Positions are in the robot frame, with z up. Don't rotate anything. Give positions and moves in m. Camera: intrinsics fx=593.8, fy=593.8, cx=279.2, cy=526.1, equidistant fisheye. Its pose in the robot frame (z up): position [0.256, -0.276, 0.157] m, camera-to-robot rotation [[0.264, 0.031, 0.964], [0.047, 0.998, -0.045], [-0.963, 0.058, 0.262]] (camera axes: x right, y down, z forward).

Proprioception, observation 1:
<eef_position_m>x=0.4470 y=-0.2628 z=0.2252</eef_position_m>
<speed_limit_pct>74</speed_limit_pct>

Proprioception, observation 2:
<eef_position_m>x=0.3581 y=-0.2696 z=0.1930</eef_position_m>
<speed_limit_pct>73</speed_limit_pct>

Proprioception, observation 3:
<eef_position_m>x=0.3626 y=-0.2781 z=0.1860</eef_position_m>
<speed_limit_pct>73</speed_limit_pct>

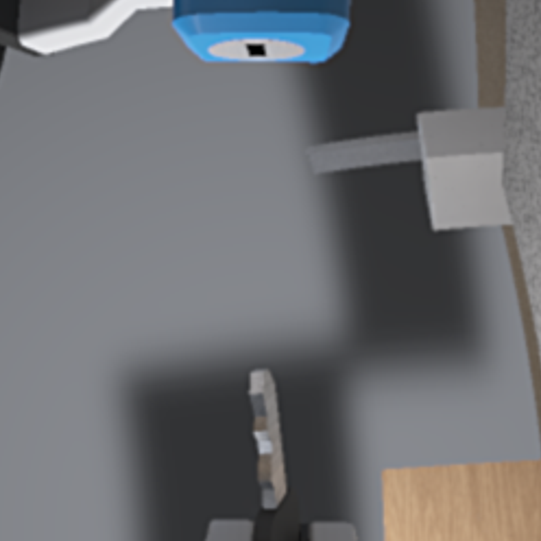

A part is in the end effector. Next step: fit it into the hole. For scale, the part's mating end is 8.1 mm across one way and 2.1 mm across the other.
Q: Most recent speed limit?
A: 73%
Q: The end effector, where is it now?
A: x=0.3626 y=-0.2781 z=0.1860
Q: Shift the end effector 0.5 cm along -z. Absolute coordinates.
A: x=0.3626 y=-0.2781 z=0.1810
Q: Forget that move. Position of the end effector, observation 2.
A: x=0.3581 y=-0.2696 z=0.1930
